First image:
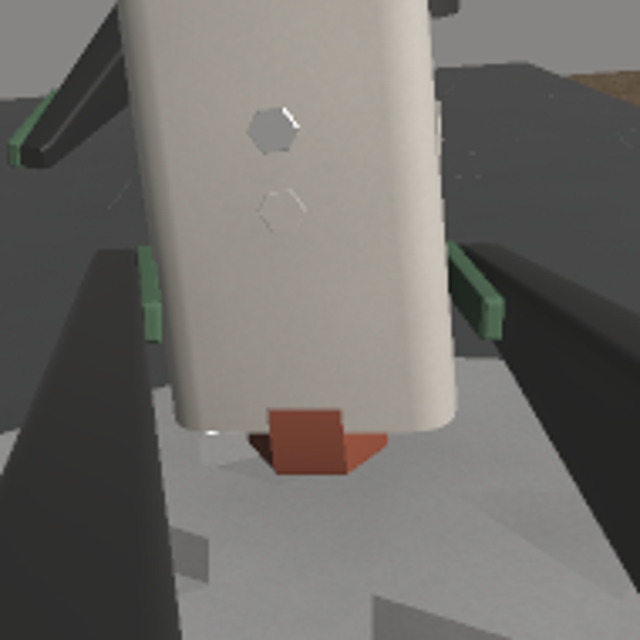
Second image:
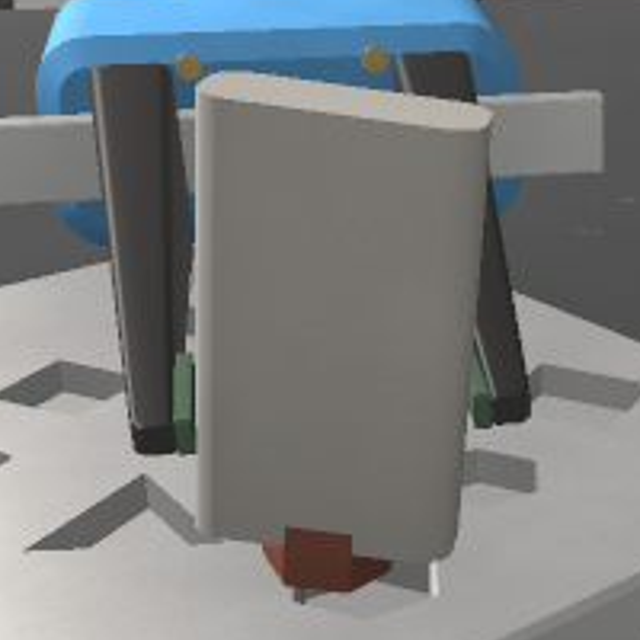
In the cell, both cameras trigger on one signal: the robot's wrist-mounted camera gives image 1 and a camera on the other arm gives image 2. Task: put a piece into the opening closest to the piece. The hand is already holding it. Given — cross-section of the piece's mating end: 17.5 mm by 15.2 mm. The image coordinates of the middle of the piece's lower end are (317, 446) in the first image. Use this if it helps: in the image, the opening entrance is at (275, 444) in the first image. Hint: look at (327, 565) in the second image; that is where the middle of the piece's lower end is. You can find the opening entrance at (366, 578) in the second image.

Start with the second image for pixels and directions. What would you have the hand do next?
Tilt the piece's back end 5.8° left, pivoting on its bottom. Roll it 20.4° clockwise, as seen from its back end. Move the piece 5 mm right and 3 mm to the near side. Then guide it straight in.
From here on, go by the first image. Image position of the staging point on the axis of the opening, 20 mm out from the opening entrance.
(274, 300)
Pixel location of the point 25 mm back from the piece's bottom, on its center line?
(297, 264)
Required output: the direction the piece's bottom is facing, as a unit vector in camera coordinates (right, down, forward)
[0.17, 0.94, 0.29]
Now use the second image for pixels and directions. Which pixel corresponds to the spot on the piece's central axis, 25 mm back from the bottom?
(334, 395)
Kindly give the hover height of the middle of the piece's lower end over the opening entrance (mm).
1 mm
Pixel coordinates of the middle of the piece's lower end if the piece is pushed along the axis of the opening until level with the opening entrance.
(327, 571)
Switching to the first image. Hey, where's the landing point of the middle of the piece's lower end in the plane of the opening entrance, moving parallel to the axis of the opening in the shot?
(317, 453)
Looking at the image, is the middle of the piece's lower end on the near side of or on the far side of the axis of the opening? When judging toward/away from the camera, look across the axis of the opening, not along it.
Near side
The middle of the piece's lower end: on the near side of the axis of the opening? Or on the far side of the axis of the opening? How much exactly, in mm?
Near side, 2 mm
